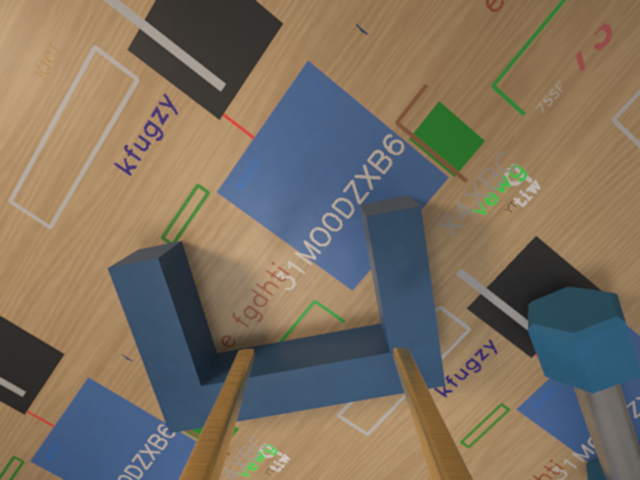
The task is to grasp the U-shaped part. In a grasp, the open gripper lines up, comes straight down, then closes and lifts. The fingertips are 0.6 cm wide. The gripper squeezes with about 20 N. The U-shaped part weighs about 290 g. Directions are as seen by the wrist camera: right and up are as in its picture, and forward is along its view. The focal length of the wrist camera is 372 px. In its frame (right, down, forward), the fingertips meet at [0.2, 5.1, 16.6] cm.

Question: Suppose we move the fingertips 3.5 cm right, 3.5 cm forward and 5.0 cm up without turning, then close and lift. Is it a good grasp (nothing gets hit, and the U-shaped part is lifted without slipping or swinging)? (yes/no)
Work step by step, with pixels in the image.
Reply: Open fingertips: [330, 242] and [445, 241]
Their height above the table: 2.9 cm
Way in: clear.
The fingers overlap it by 0.6 cm from their tips.
Width at the pads: 2.9 cm
Once gripped, the pads press on it about 10° from head-on.
Weight: about 290 g
Center of mass: [291, 335], 8.7 cm horizontally from the middle of where it's gripped
That's more twist than the pads can resist.
Answer: no
